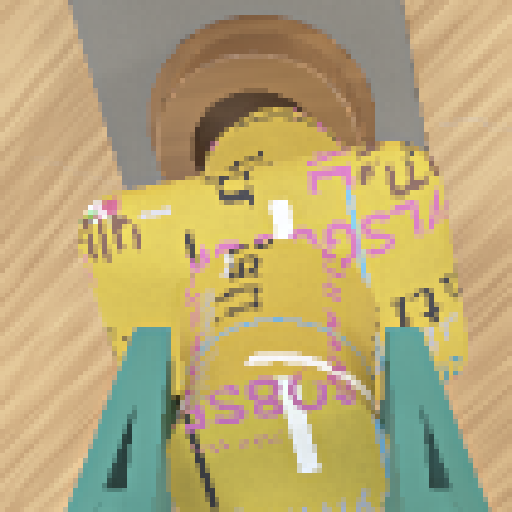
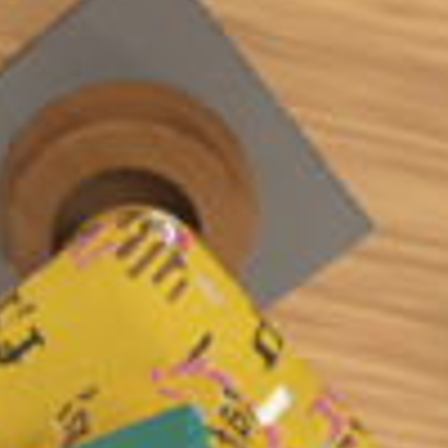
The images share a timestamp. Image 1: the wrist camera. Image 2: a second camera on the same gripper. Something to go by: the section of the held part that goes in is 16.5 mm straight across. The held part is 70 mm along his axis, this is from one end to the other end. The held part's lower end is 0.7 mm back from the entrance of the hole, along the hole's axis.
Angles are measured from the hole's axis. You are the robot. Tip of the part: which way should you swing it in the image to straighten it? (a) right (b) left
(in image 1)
a

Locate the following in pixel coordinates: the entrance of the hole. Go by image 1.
(257, 151)

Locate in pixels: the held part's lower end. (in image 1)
(277, 159)

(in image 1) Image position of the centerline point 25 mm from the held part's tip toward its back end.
(278, 251)

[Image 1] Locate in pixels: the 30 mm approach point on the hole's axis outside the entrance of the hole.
(238, 260)

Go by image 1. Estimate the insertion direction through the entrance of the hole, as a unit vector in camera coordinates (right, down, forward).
[0.07, -0.60, 0.79]

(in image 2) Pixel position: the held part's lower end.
(132, 263)

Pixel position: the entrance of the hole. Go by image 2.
(126, 238)

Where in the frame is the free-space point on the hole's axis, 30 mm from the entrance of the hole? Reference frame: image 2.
(134, 356)

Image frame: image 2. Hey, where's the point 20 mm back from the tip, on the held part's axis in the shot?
(141, 351)

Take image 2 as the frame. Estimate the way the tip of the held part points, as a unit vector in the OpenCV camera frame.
[-0.08, -0.65, 0.76]

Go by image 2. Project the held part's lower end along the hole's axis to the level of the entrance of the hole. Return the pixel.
(131, 261)

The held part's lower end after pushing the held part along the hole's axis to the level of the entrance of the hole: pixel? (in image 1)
(278, 157)
